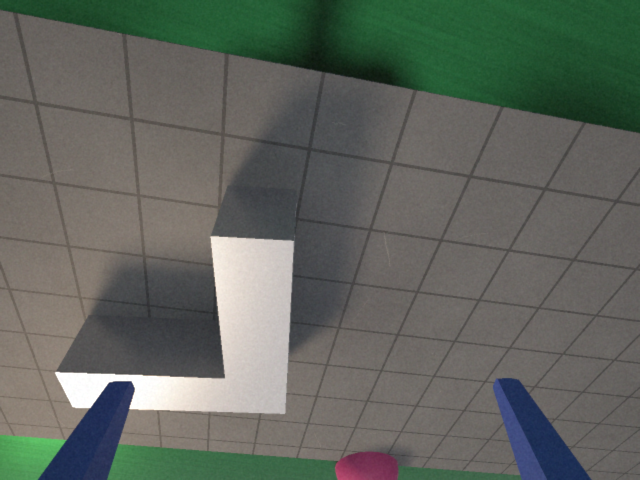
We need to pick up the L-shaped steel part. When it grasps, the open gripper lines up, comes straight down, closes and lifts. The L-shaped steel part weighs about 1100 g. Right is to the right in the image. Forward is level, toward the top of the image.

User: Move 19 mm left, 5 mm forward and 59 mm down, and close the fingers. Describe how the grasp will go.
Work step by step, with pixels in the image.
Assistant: Open fingertips: [134, 230] and [388, 230]
Their height above the table: 14 mm
Way in: clear.
The fingers overlap it by 18 mm from their tips.
Width at the pads: 26 mm
Once gripped, the pads press on it about 5° from head-on.
Weight: about 1100 g
Center of mass: [215, 333], 58 mm horizontally from the middle of where it's gripped
That's more twist than the pads can resist.
Answer: It swings in the fingers, since they grip too far from its center of mass.

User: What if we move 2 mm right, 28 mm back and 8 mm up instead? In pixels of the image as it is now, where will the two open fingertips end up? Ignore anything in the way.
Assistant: [158, 467] and [484, 464]

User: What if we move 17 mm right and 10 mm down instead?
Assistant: [209, 351] and [543, 349]

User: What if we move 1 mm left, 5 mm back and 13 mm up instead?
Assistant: [116, 446] and [503, 443]

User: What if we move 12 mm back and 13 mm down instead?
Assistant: [160, 367] and [469, 366]

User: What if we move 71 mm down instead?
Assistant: [196, 223] and [431, 223]

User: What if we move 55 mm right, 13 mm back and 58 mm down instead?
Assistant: [338, 268] and [575, 267]

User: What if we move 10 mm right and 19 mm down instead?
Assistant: [190, 326] and [506, 325]
